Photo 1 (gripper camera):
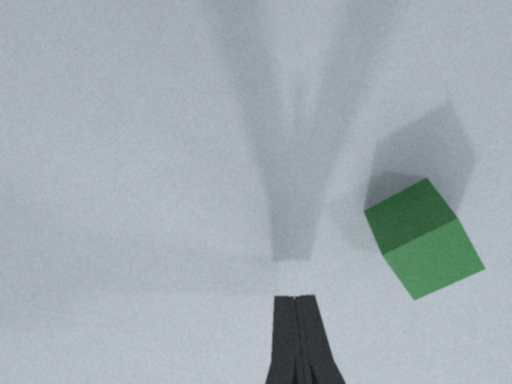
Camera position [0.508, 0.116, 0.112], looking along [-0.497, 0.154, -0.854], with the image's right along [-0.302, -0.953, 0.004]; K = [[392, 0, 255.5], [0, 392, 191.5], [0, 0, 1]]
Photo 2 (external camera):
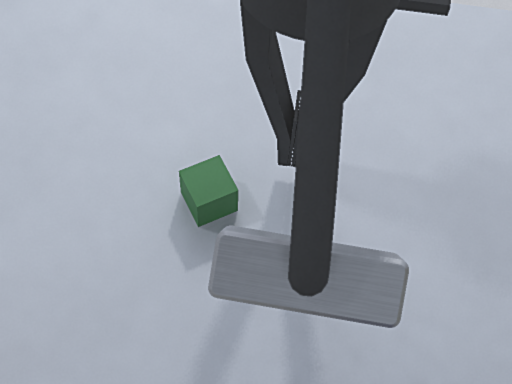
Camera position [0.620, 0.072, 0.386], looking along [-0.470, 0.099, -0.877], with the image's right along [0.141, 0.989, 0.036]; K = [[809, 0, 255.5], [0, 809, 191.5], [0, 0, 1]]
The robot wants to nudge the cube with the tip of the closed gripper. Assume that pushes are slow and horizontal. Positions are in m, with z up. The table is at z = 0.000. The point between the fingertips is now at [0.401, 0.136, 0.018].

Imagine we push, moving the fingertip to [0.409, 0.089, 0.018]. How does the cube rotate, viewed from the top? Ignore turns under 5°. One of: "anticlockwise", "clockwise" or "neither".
anticlockwise

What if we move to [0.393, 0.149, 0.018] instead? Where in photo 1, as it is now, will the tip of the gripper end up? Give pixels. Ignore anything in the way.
[264, 336]

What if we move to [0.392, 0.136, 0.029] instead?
[303, 358]

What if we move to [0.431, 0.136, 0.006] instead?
[268, 227]

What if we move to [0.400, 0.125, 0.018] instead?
[324, 309]

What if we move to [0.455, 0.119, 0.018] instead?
[304, 171]
